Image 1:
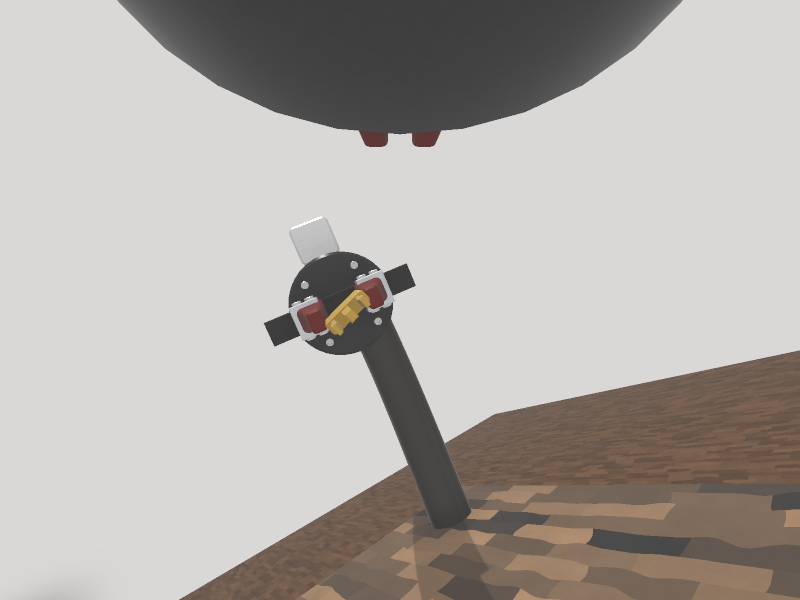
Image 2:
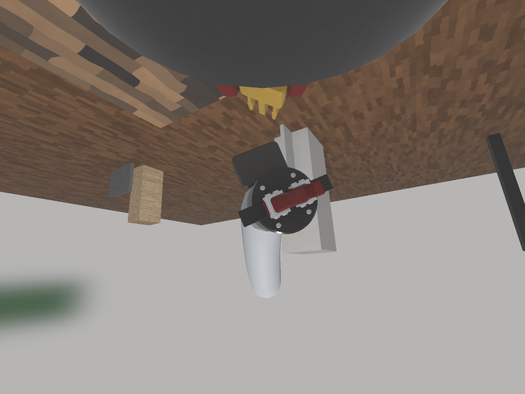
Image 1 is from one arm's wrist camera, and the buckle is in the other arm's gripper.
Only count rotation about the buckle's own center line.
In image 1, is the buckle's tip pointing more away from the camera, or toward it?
toward
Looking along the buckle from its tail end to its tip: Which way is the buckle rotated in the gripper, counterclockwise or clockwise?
clockwise
